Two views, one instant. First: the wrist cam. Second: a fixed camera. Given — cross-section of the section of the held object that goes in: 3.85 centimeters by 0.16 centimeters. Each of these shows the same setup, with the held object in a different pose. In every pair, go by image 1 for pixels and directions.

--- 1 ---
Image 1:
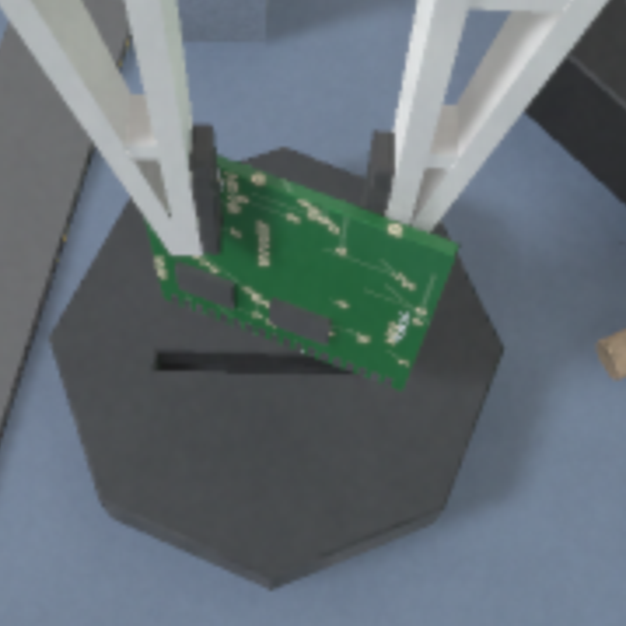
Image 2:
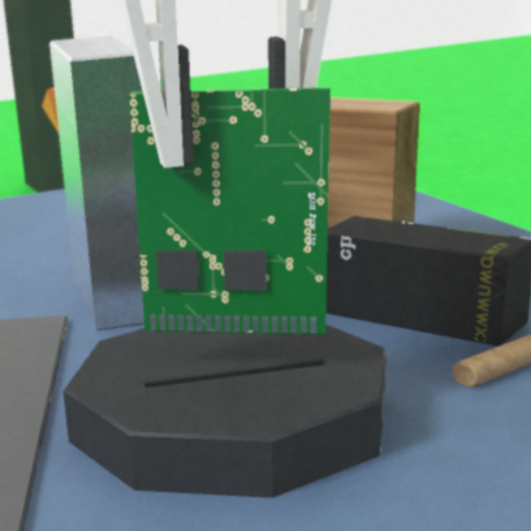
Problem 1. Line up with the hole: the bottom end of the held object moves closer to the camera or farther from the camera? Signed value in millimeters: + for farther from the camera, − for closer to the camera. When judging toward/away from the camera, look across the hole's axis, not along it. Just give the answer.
0

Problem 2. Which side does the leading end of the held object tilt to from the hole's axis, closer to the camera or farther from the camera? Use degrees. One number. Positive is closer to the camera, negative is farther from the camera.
-1

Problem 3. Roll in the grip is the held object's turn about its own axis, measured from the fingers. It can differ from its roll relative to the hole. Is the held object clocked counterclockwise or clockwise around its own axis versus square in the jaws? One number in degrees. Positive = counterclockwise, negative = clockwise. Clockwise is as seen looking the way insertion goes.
-21

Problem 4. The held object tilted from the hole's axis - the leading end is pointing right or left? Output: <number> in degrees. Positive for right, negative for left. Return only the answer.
0

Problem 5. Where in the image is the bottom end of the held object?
[283, 340]

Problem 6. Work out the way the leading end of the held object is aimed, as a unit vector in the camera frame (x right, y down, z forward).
[-0.05, 0.41, 0.91]

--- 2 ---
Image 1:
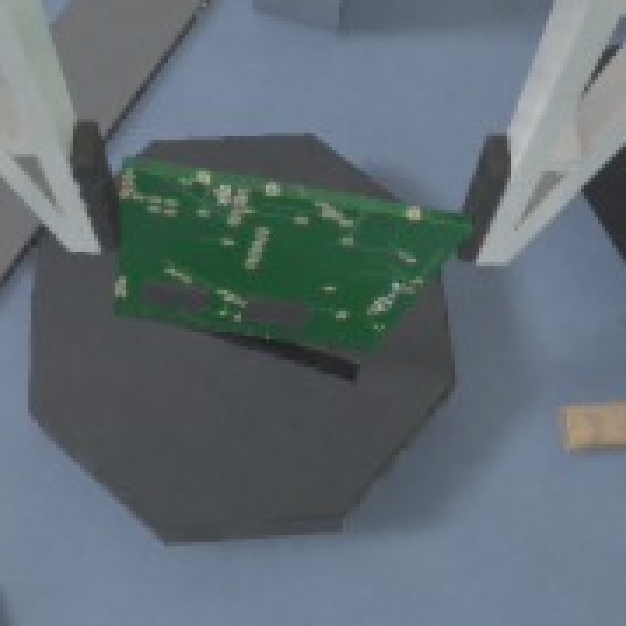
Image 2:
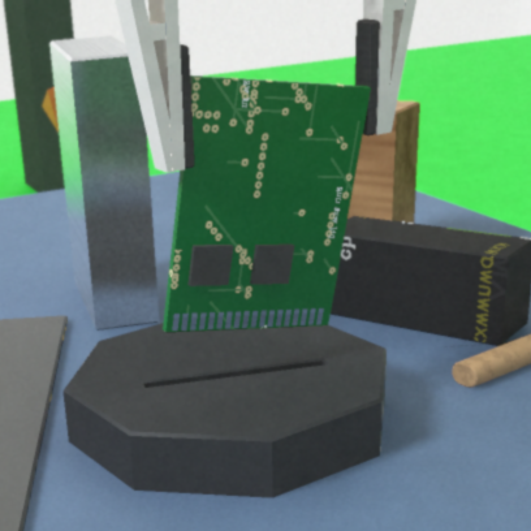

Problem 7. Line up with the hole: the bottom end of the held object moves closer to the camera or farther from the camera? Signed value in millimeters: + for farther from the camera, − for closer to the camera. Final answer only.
4

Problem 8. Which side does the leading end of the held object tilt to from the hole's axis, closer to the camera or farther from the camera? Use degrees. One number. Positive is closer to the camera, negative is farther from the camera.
-4

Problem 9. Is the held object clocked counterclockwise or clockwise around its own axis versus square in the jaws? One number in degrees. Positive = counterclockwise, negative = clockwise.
-4

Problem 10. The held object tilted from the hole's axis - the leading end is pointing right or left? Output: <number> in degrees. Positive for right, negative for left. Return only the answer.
-9

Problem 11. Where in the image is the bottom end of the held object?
[244, 330]

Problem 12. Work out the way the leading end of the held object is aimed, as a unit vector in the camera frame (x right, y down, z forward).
[-0.21, 0.36, 0.91]
